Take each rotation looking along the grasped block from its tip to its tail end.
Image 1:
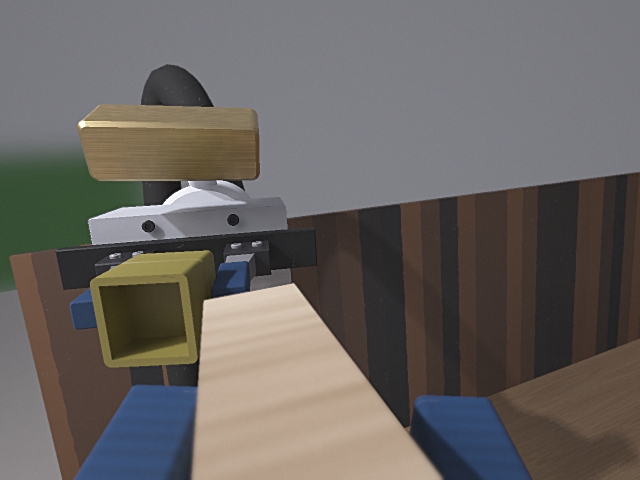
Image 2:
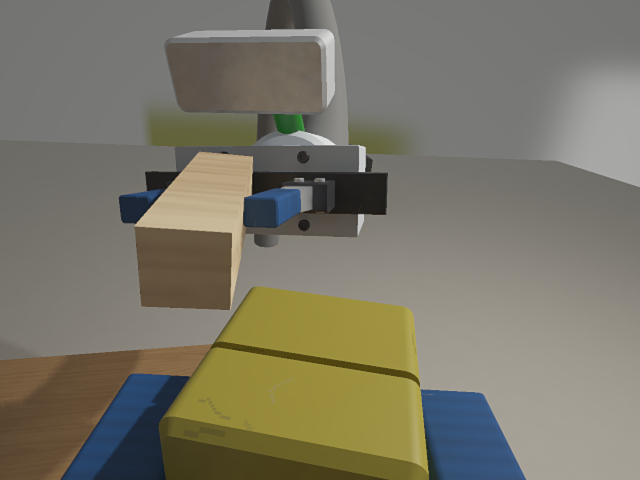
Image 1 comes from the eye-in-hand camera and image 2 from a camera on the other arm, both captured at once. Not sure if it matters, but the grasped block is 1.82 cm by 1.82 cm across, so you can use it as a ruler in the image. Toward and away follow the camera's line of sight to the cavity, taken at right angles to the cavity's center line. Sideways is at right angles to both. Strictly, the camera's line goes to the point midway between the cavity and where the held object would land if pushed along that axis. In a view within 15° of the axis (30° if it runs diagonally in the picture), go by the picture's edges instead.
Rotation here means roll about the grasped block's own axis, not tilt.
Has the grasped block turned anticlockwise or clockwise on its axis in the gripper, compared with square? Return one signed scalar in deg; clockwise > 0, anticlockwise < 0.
+9.1

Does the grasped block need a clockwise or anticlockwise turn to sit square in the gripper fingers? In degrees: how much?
9.1° anticlockwise
